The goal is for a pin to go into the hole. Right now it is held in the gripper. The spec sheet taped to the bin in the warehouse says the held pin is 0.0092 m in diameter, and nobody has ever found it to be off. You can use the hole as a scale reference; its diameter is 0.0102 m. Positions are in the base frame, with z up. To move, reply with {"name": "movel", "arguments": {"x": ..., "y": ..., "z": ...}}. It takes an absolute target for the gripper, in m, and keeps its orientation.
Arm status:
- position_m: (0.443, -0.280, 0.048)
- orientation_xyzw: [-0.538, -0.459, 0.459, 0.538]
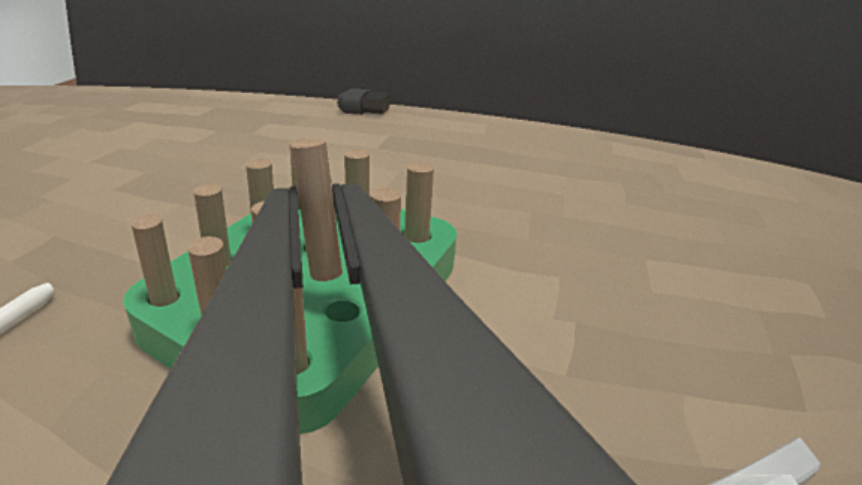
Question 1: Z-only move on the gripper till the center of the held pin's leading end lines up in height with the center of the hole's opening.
{"name": "movel", "arguments": {"x": 0.443, "y": -0.280, "z": 0.037}}

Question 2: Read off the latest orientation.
[-0.538, -0.459, 0.459, 0.538]

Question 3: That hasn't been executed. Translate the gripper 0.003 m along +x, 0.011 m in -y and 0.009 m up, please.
{"name": "movel", "arguments": {"x": 0.446, "y": -0.291, "z": 0.057}}
